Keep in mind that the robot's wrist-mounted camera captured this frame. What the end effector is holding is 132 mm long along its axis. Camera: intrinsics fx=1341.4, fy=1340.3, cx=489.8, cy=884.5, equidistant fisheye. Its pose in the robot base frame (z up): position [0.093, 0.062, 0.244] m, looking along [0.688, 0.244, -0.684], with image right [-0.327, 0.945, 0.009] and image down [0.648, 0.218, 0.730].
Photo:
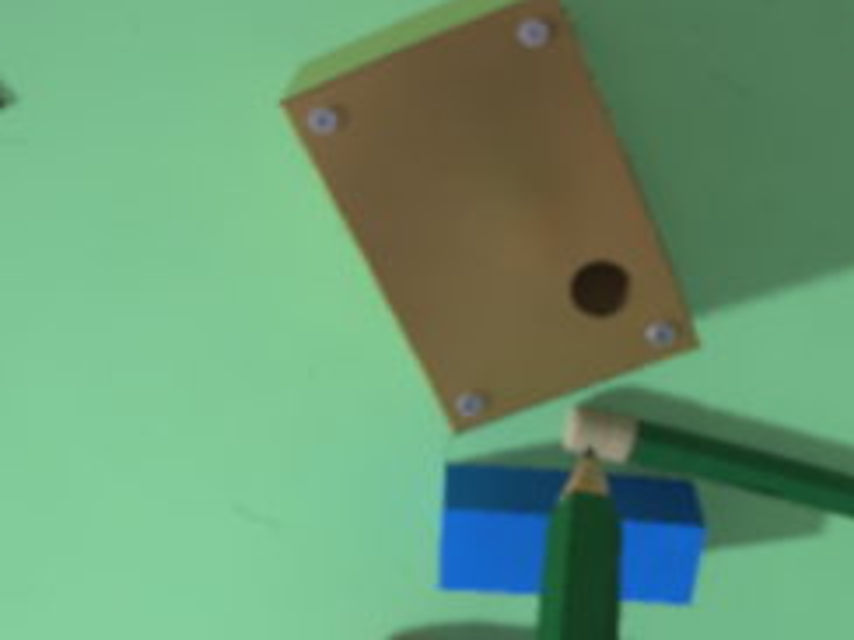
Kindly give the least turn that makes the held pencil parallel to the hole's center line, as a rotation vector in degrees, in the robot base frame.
[-5, -2, 0]

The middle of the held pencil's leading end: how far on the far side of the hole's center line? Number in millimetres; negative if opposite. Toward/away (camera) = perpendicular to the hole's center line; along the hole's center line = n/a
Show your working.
Leading end at (590, 449), hole at (601, 289)
Gap along the axis ≈ 40.6 mm
Pushed straight in, it lands at (573, 338)
Its miss has a component of 43.8 px further from the camera
Scale that way ≈ 5.37 px/mm
Offset = 43.8 / 5.37 = 8.2 mm
Final answer: 8.2

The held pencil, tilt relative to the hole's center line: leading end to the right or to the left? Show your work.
Leading end at (590, 449)
30 mm back along its center line: (583, 560)
If it were straight, that would be at (606, 561)
The difference has a component of 23.1 px to the left
At about 7.95 px/mm, that's 23.1 / 7.95 = 2.9 mm
Its tail end leans asin(2.9 / 30) = 6° that way, so its leading end points to the right
Final answer: Right

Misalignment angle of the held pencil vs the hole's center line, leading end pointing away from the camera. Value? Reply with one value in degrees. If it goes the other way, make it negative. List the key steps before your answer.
If it were straight, the held pencil would be seen about 29° from end-on
It's seen about 28° from end-on
Its tail end leans 29 - 28 = 1° nearer to the camera, so its leading end points further from the camera
Final answer: 1

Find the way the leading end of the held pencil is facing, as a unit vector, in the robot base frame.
[-0.03, 0.09, -1.00]

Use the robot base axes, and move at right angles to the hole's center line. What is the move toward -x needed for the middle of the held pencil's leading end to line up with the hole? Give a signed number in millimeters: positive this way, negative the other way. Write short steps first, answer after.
Move to the right ≈ 6.1 mm, along [-0.51, 0.86, 0.00]
Move further from the camera ≈ -8.2 mm, along [0.86, 0.51, 0.00]
x: 6.1 × -0.51 + -8.2 × 0.86 = -10.2 mm
Final answer: 10.2

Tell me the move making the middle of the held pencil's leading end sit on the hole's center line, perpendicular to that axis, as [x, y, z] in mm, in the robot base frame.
[-10.1, 1.1, 0.0]
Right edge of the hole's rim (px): (632, 284)
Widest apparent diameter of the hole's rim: 63 px
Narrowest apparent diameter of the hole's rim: 57 px
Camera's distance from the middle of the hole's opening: 22.9 cm
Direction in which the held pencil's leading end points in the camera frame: [0.09, -0.73, 0.68]
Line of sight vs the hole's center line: 22°
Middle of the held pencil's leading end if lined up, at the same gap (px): (623, 393)
